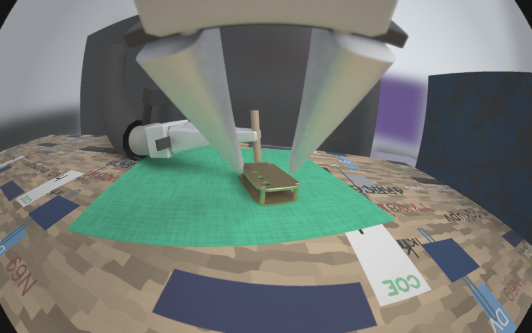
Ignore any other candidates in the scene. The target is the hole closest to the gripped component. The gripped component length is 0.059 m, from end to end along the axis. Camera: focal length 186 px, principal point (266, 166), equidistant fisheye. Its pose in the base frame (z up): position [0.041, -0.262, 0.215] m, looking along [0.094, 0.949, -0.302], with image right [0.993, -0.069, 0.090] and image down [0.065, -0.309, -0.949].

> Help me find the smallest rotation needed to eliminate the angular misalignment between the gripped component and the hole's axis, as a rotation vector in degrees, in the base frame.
[-1, 8, 0]

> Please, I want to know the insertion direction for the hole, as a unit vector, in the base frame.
[0.00, 0.00, -1.00]

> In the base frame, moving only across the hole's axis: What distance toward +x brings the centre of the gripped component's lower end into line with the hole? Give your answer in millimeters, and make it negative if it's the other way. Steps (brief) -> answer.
Move to the right ≈ -1.2 mm, along [1.00, -0.05, 0.00]
Move away from the viewer ≈ -0.3 mm, along [0.05, 1.00, 0.00]
x: -1.2 × 1.0 + -0.3 × 0.05 = -1.2 mm
So: -1.2

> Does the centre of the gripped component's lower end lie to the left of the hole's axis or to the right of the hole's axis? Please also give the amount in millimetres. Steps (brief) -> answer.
Tip at (258, 162), hole at (256, 172)
Gap along the axis ≈ 11.0 mm
Pushed straight in, it lands at (257, 172)
Its miss has a component of 1.0 px to the right
Scale that way ≈ 0.87 px/mm
Offset = 1.0 / 0.87 = 1.1 mm
So: Right, 1.1 mm

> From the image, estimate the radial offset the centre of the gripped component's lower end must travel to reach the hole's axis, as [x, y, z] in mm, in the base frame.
[-1.2, -0.2, 0.0]

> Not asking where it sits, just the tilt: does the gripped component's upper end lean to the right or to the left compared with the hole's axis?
Left

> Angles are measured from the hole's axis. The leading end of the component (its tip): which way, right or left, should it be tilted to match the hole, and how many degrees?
Left, 8°

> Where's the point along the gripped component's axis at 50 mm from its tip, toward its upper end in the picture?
(254, 118)

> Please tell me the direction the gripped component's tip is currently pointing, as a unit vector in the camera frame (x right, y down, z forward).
[0.05, 0.94, 0.33]

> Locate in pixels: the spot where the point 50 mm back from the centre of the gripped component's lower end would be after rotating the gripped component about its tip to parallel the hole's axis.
(261, 118)

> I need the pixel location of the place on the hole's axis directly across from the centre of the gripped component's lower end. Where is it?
(256, 162)
